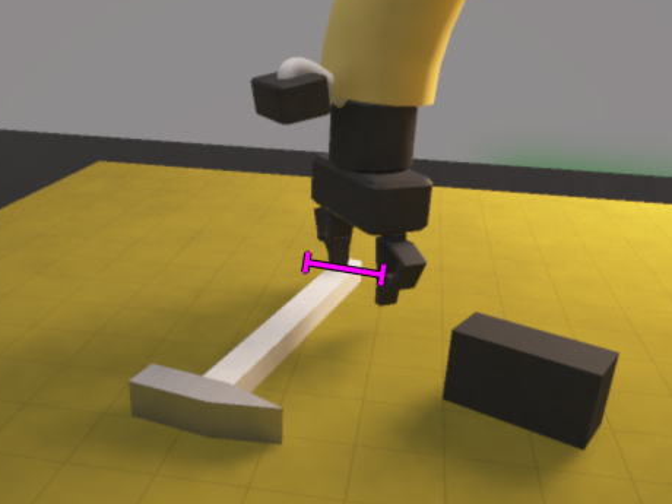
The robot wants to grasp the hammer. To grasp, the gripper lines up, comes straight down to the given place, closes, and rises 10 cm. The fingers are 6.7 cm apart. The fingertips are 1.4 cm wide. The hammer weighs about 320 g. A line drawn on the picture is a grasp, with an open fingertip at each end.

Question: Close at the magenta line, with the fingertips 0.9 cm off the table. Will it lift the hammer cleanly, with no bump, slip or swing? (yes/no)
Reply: no
